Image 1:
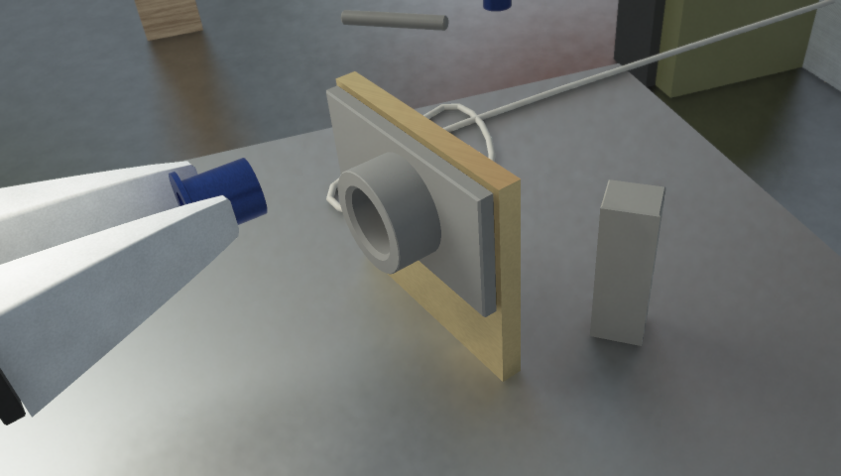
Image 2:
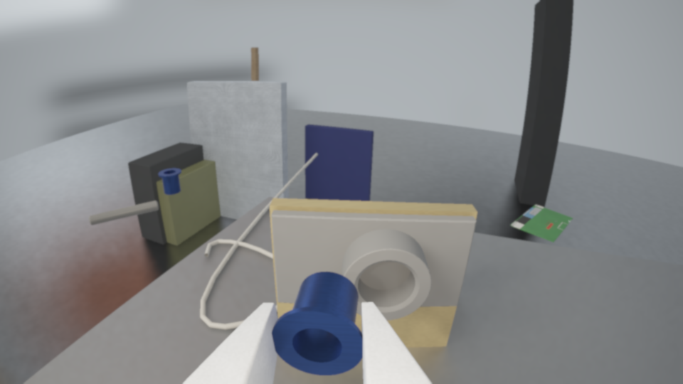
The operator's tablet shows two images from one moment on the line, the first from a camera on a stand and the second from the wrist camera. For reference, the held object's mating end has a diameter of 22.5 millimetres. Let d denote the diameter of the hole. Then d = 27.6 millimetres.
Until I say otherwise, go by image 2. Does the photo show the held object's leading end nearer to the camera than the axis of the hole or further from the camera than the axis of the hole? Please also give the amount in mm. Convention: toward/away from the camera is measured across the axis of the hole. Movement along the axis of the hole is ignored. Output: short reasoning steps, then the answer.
Image 2: leading end at (328, 295), hole at (386, 287)
Image 1: leading end at (254, 186), hole at (367, 223)
Let g be the gap along the axis, d the offset away from image 2's camera, and s the offset to the right in image 2
s ≈ -24.4 mm
In image 2 it looks 0.3 mm out along the axis: 0.61 g + 0.79 d + 0.09 s = 0.3
In image 1 it looks 31.2 mm out along the axis: 0.93 g + 0.21 d - 0.29 s = 31.2
Solving: g = 30.6 mm, d = -20.4 mm
Answer: 20.4 mm nearer
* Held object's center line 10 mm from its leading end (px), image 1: (229, 195)
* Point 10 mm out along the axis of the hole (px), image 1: (344, 234)
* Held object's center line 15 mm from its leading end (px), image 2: (322, 322)
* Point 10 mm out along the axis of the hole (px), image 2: (388, 300)
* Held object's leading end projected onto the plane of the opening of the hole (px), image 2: (332, 253)
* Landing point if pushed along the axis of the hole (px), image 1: (325, 155)
